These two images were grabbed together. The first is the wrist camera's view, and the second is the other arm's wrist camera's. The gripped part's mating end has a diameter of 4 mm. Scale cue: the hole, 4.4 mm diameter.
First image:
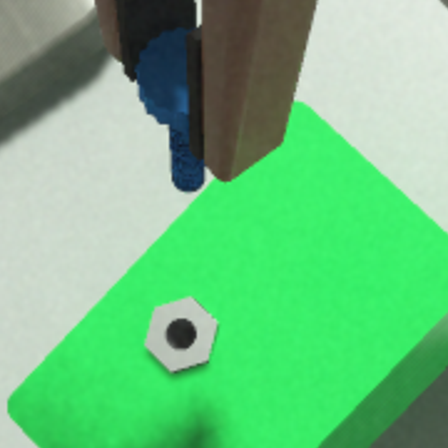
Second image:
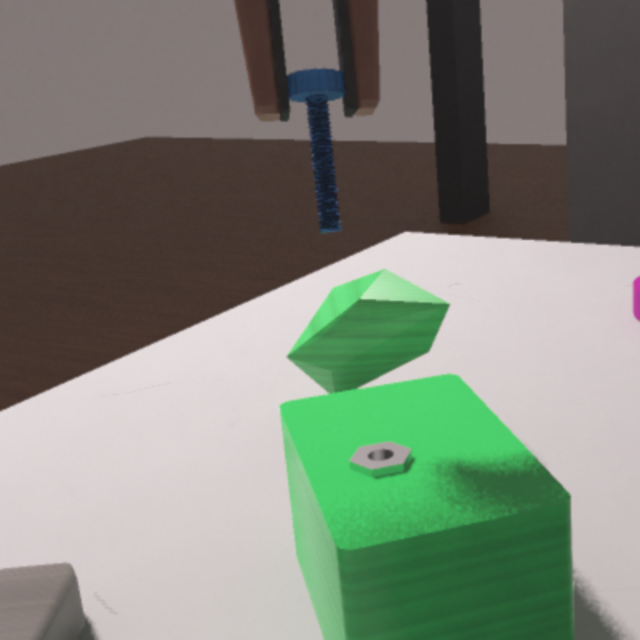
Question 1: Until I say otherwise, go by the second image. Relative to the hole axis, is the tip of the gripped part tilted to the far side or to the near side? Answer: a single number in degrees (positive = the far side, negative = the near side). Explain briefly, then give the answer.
If it were straight, the gripped part would be seen about 78° from end-on
It's seen about 94° from end-on
Its tail end leans 94 - 78 = 16° to the far side, so its tip points to the near side
Answer: -16
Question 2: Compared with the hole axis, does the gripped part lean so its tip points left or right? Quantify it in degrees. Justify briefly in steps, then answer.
Tip at [330, 231]
20 mm back along its center line: [318, 113]
If it were straight, that would be at [319, 111]
The difference has a component of 1.5 px left
At about 6.1 px/mm, that's 1.5 / 6.1 = 0.2 mm
Its tail end leans asin(0.2 / 20) = 1° that way, so its tip points right
Answer: Right, 1°
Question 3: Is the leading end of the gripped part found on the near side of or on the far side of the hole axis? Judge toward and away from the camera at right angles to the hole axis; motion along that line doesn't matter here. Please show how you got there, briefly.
The second image: tip at [330, 231], hole at [380, 454]
The first image: tip at [188, 177], hole at [180, 334]
Let g be the gap along the axis, d the offset away from the second image's camera, and s the offset to the right in the second image
s ≈ -5.0 mm
In the second image it looks 37.9 mm out along the axis: 0.9 g + 0.43 d + 0.01 s = 37.9
In the first image it looks -16.1 mm across the axis (down is positive): -0.9 d + 0.44 s = -16.1
Solving: g = 34.8 mm, d = 15.4 mm
Answer: Far side
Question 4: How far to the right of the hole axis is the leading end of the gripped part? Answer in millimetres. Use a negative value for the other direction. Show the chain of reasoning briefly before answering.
Tip at [330, 231], hole at [380, 454]
Gap along the axis ≈ 34.7 mm
Pushed straight in, it lands at [348, 420]
Its miss has a component of 29.3 px left
Scale that way ≈ 5.89 px/mm
Offset = 29.3 / 5.89 = 5.0 mm
Answer: -5.0
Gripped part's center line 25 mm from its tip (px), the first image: [184, 77]
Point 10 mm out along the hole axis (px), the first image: [161, 323]
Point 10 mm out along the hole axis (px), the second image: [375, 398]
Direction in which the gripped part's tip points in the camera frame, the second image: [0.10, 0.99, 0.00]
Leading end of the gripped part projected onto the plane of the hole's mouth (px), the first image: [253, 237]
